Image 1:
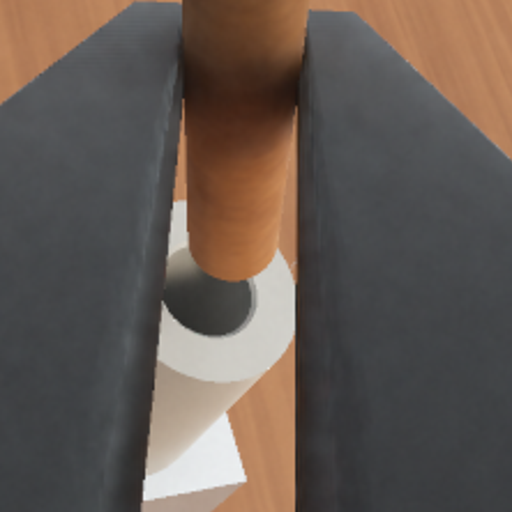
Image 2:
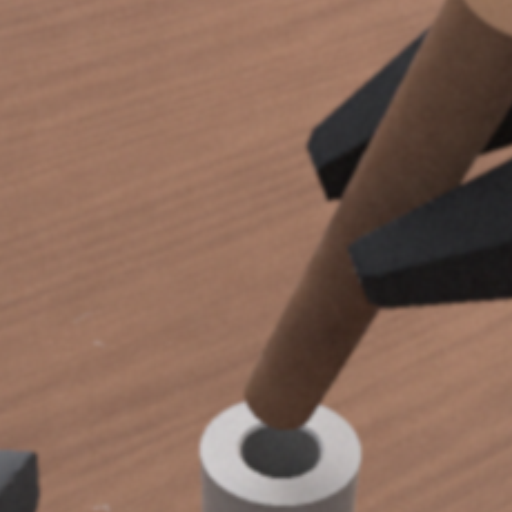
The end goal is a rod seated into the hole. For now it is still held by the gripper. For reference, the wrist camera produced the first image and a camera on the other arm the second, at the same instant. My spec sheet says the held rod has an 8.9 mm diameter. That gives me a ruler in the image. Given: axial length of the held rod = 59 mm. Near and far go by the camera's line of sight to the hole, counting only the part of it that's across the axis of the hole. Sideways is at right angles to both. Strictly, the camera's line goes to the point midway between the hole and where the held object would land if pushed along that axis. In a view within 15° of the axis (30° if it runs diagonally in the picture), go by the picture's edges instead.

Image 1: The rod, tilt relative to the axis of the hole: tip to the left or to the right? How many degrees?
12 degrees right
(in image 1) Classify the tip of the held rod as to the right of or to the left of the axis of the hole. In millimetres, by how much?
1.3 mm left
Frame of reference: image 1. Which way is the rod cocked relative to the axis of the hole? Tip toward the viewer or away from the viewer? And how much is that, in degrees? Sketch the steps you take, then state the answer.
Tip at [232, 237]
30 mm back along its center line: [239, 103]
If it were straight, that would be at [368, 72]
The difference has a component of 87.3 px toward the viewer
At about 9.02 px/mm, that's 87.3 / 9.02 = 9.7 mm
Its back end leans asin(9.7 / 30) = 19° that way, so its tip points away from the viewer
Answer: 19 degrees away
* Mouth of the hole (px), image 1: [207, 288]
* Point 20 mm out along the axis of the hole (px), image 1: [285, 194]
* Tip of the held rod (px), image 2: [279, 398]
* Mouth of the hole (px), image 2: [280, 448]
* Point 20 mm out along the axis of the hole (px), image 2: [286, 320]
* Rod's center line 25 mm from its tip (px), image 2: [354, 269]
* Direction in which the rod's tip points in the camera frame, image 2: [-0.28, 0.47, 0.84]
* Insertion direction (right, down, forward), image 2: [-0.02, 0.72, 0.69]
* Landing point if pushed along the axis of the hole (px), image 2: [277, 454]
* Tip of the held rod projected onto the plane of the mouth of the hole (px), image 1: [199, 278]
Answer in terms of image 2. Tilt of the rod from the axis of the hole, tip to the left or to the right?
Left
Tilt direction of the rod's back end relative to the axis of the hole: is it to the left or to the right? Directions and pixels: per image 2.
Right
